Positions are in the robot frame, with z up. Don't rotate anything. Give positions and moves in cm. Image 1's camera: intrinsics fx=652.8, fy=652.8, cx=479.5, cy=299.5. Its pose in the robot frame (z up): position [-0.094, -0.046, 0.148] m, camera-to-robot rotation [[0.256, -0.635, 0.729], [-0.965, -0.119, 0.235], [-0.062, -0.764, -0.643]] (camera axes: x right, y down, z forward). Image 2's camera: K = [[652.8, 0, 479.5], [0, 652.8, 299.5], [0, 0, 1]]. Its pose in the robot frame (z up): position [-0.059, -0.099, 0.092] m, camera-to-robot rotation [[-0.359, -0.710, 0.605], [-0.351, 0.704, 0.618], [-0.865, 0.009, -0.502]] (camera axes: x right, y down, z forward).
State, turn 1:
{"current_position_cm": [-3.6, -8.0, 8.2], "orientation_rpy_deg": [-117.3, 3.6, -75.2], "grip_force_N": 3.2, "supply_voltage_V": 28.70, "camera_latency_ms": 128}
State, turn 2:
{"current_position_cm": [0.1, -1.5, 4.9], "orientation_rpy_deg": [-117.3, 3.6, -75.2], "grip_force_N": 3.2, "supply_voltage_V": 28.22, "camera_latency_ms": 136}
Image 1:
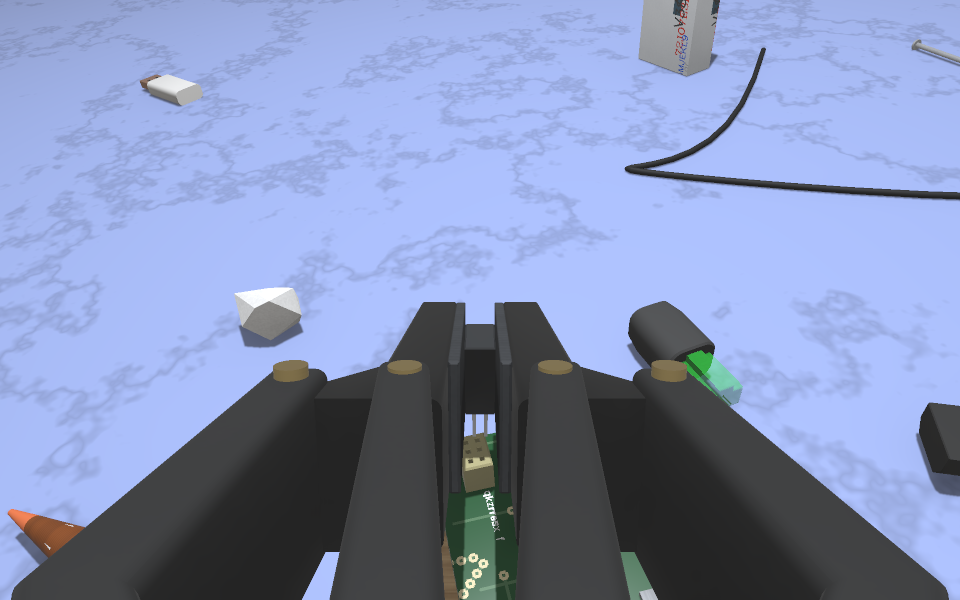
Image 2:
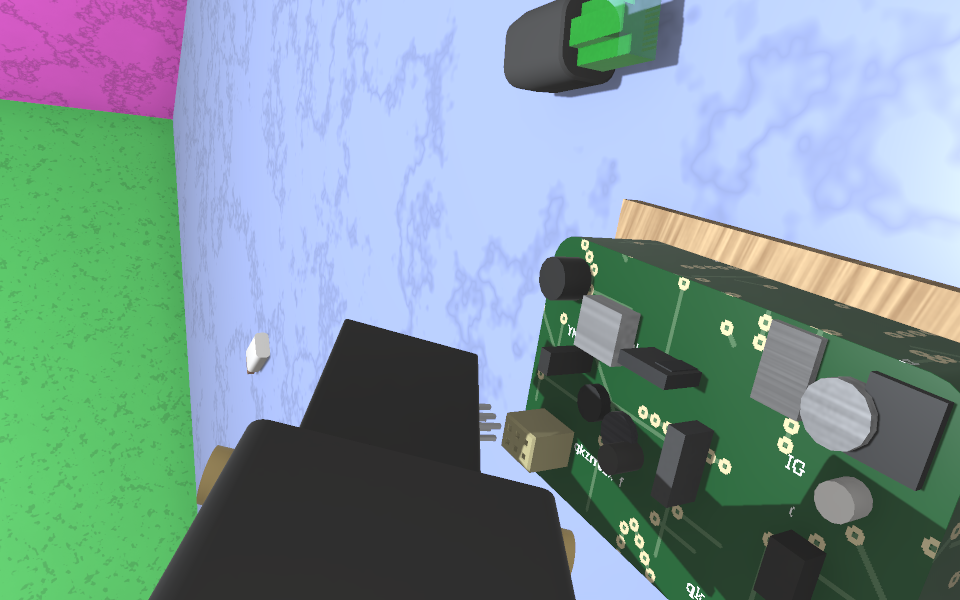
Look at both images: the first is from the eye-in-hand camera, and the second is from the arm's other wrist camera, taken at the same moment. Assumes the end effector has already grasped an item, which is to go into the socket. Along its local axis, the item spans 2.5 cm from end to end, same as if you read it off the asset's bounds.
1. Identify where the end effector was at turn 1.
[-3.6, -8.0, 8.2]

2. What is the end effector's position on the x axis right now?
0.1

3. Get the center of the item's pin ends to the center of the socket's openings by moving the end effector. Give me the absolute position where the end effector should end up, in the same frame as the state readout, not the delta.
[-0.3, -1.5, 4.6]
